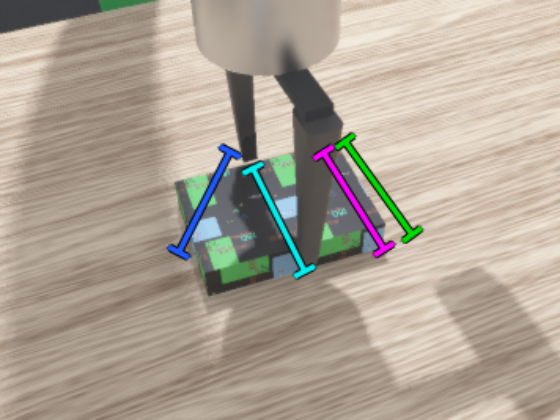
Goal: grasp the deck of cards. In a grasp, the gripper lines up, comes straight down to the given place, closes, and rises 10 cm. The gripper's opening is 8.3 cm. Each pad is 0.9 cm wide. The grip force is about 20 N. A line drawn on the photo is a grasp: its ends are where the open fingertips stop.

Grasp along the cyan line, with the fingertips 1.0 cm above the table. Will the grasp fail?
No.
